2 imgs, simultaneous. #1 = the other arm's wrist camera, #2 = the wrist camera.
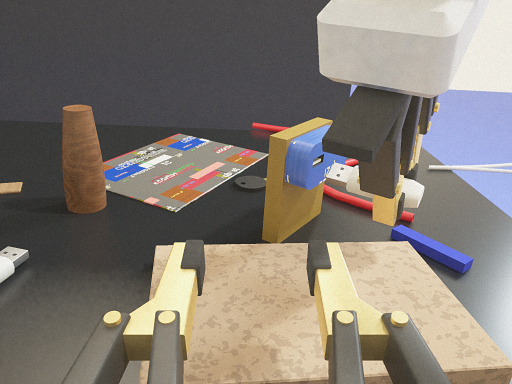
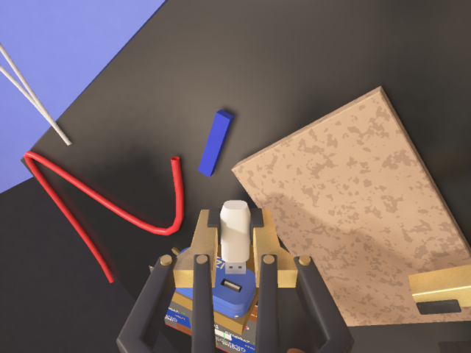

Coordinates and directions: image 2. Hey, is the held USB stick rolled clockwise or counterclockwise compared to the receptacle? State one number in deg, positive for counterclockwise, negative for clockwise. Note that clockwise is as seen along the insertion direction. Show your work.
Across its tip, its midline runs from (225, 271) to (245, 271)
Matched to the receptacle, that would run from (226, 267) to (244, 274)
So it's rolled about 25° counterclockwise
=> 25
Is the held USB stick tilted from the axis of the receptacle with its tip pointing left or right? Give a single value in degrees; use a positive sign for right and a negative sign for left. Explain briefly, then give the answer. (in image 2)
Tip at (235, 271)
30 mm back along its center line: (235, 232)
If it were straight, that would be at (238, 233)
The difference has a component of 3.5 px left
At about 1.88 px/mm, that's 3.5 / 1.88 = 1.9 mm
Its rear end leans asin(1.9 / 30) = 4° that way, so its tip points right
=> 4
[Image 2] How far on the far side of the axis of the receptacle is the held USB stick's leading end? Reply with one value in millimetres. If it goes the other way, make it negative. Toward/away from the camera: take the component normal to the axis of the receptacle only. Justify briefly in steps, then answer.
Image 2: tip at (235, 271), receptacle at (231, 285)
Image 1: tip at (330, 172), receptacle at (318, 160)
Let g be the gap along the axis, d the offset away from image 2's camera, and s the offset to the right in image 2
s ≈ 1.6 mm
In image 2 it looks 8.0 mm out along the axis: 0.59 g + 0.81 d - 0.01 s = 8.0
In image 1 it looks 7.9 mm out along the axis: 0.92 g + 0.27 d - 0.29 s = 7.9
Solving: g = 7.9 mm, d = 4.2 mm
=> 4.2
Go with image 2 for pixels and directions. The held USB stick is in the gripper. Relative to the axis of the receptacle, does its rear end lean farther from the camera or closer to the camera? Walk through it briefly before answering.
Tip at (235, 271)
30 mm back along its center line: (235, 232)
If it were straight, that would be at (238, 233)
The difference has a component of 1.8 px farther from the camera
At about 1.34 px/mm, that's 1.8 / 1.34 = 1.3 mm
Its rear end leans asin(1.3 / 30) = 2° that way, so its tip points closer to the camera
=> farther
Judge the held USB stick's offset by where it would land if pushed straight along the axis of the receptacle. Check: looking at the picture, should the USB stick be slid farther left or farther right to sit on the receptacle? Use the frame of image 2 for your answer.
Farther left
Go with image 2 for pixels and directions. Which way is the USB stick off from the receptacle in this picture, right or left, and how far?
Right, 1.6 mm
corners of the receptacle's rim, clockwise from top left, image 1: (313, 159), (324, 153), (323, 162), (312, 168)
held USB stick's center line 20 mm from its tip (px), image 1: (366, 182)
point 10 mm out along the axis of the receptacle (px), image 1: (335, 165)
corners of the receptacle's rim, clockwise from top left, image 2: (223, 277), (242, 286), (239, 293), (219, 284)
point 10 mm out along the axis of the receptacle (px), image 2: (232, 274)
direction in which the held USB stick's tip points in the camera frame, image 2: [0.00, 0.86, 0.51]
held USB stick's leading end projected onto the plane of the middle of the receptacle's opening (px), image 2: (234, 279)
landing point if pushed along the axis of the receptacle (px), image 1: (317, 168)
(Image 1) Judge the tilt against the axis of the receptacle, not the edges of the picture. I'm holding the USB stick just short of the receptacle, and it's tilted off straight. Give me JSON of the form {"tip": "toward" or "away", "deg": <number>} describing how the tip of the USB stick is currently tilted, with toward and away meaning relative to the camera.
{"tip": "toward", "deg": 4}
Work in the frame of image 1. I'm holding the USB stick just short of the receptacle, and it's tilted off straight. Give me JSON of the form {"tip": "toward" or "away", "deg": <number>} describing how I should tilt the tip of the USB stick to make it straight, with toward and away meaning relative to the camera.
{"tip": "away", "deg": 4}
